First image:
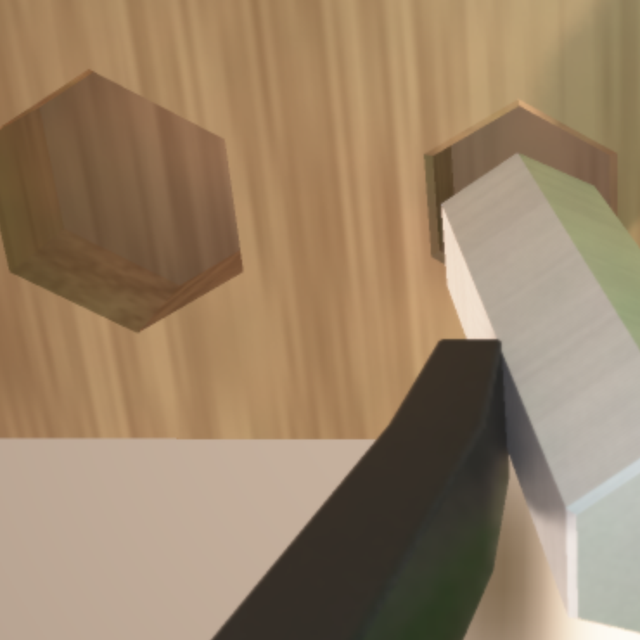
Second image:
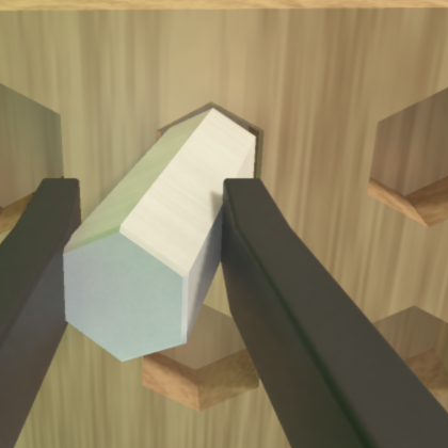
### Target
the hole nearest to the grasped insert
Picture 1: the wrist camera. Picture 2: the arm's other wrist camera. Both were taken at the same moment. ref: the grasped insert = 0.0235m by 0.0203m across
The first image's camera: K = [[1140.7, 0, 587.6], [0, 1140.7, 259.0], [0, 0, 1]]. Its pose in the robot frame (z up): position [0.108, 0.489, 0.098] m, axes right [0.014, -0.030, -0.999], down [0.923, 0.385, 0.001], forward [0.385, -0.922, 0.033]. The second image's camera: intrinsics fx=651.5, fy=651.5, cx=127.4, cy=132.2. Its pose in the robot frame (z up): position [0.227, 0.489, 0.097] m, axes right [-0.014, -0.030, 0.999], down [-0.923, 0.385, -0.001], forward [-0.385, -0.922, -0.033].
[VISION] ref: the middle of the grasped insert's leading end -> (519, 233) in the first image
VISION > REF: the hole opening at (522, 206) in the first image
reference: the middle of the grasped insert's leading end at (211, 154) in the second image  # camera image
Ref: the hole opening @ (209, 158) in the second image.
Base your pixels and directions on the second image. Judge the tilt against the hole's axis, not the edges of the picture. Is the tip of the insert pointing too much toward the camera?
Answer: No
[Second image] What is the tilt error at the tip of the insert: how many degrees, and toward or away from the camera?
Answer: 8.0° away from the camera
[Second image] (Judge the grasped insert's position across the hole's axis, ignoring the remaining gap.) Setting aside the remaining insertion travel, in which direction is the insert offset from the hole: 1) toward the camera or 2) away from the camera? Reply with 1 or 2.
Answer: 1
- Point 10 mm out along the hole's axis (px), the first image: (515, 233)
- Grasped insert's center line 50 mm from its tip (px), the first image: (634, 450)
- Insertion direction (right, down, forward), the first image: [0.03, -0.39, 0.92]
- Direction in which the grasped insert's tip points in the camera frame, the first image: [-0.27, -0.43, 0.86]
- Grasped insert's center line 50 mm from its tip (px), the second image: (148, 253)
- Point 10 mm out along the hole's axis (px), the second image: (212, 177)
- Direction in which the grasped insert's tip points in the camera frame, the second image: [0.33, -0.30, 0.90]
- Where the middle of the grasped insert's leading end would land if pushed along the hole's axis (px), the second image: (210, 149)
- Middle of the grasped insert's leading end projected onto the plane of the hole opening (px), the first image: (521, 224)
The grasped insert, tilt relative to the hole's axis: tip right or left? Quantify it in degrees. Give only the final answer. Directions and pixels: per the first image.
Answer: Left, 17.8 degrees
